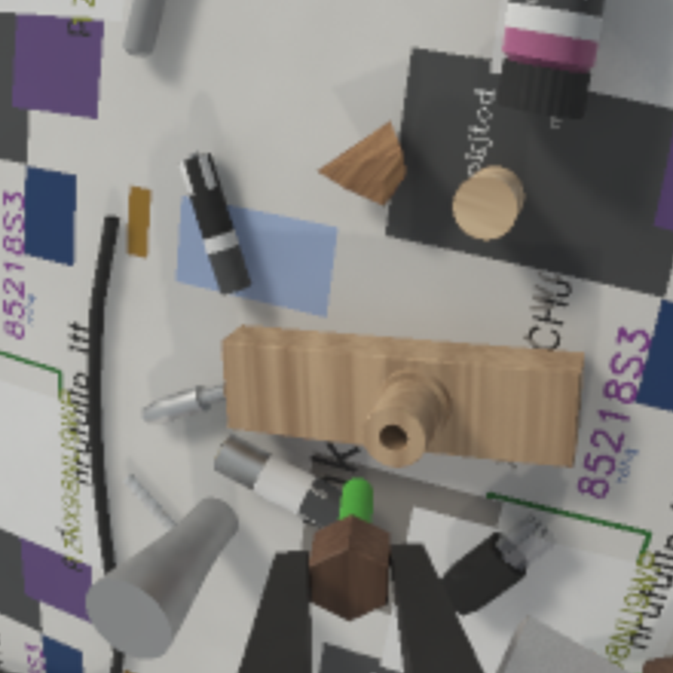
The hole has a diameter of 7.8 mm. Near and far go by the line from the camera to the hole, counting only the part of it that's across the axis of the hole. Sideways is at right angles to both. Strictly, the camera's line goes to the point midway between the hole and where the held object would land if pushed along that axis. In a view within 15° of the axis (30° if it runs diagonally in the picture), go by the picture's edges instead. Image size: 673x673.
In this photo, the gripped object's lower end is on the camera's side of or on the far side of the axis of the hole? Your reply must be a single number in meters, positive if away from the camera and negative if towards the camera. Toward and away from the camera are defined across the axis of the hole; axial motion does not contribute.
-0.0032
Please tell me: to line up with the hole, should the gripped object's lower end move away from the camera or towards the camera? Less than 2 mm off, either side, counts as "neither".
away
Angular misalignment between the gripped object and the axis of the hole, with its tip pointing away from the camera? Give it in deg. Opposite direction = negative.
11
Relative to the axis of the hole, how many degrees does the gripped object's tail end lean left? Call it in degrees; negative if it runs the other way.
-11
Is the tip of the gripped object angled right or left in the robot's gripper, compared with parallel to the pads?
right
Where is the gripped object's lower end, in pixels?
(358, 492)
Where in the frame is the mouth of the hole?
(393, 438)
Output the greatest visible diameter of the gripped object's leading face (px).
31
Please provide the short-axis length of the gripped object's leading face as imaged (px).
28
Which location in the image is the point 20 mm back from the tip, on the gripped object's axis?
(354, 533)
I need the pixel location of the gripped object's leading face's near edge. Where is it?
(365, 480)
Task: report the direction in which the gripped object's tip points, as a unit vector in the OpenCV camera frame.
[0.06, -0.24, 0.97]
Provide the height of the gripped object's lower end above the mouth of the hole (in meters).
0.0357
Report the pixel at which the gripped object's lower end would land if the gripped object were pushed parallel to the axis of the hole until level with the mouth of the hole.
(397, 428)
